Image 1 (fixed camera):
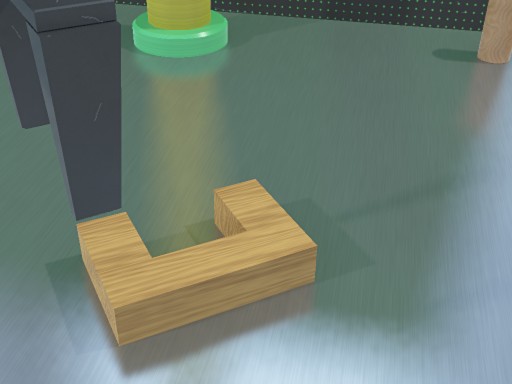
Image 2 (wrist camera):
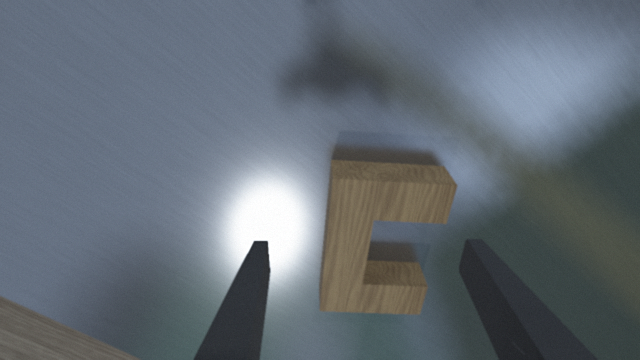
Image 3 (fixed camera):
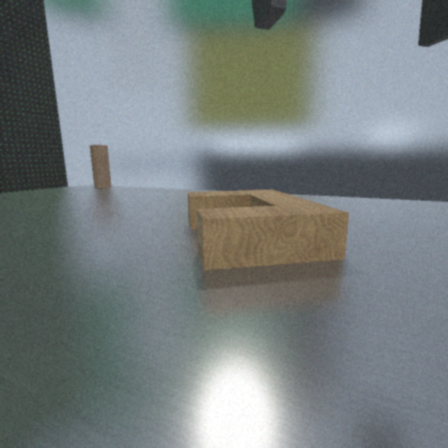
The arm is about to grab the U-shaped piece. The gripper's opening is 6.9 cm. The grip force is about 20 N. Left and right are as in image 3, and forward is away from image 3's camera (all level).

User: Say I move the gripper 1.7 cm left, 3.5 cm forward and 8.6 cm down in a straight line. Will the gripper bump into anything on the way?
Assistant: Yes
